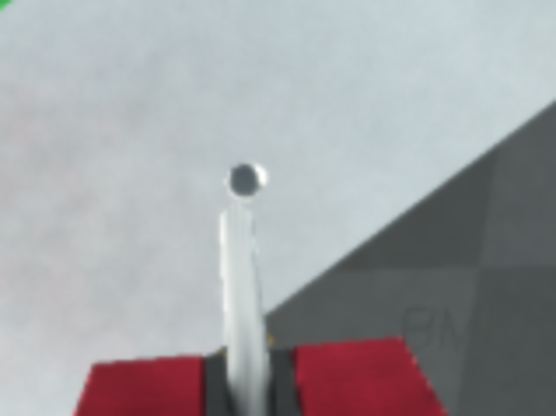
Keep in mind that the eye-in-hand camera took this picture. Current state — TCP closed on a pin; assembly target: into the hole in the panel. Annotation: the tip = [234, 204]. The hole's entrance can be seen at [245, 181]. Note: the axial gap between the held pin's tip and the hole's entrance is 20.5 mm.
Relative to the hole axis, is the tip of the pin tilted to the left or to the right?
Right
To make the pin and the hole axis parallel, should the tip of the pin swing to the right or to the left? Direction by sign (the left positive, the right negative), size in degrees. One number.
7
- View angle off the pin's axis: 20°
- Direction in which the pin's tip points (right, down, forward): [-0.04, -0.53, 0.85]
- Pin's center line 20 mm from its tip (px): [240, 275]
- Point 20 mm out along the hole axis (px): [275, 200]
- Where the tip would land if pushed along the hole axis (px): [209, 184]
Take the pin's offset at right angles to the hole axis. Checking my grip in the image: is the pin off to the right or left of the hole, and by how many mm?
Left, 4.6 mm
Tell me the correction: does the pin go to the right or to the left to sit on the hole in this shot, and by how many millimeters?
To the right, 4.6 millimeters
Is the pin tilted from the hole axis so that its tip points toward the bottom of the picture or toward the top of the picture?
Up
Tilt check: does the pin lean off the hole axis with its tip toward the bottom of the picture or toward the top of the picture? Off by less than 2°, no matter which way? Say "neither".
Up
